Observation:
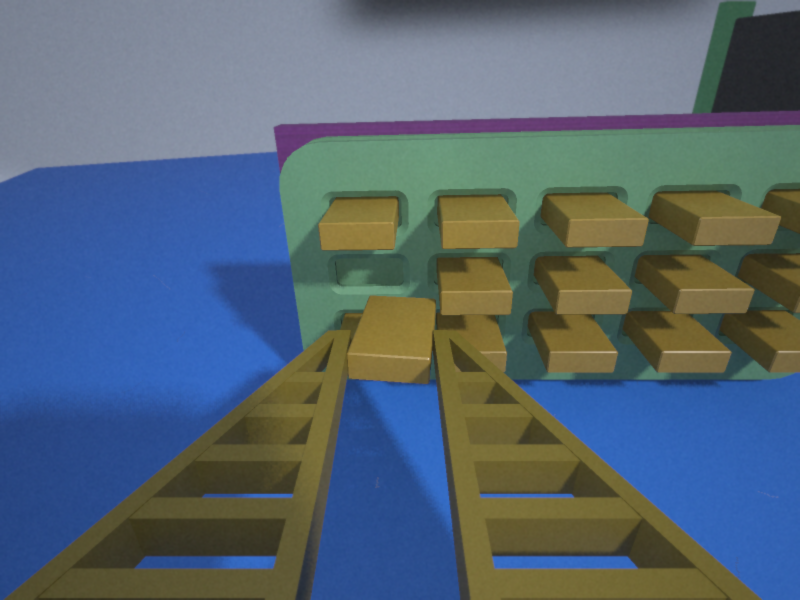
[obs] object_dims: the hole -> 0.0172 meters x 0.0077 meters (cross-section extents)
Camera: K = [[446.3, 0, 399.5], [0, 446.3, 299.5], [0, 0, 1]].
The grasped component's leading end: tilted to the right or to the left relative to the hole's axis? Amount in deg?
right, 4 deg

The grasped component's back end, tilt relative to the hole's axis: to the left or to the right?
left

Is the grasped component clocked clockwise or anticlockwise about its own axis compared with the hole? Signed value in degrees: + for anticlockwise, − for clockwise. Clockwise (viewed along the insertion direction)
-2

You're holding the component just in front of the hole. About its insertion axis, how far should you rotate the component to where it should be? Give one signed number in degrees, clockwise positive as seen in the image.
-2°

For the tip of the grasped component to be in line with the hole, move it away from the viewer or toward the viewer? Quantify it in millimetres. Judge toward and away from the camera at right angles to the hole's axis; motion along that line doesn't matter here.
toward, 2 mm

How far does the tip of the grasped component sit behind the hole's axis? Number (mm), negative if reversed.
+2
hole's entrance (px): (368, 274)
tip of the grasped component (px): (402, 308)
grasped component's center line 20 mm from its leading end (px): (390, 357)
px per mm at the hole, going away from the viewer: 3.6
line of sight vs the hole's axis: 25 deg
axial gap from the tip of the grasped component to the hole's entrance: 12 mm
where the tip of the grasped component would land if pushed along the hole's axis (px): (403, 286)
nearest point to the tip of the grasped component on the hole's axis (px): (363, 295)
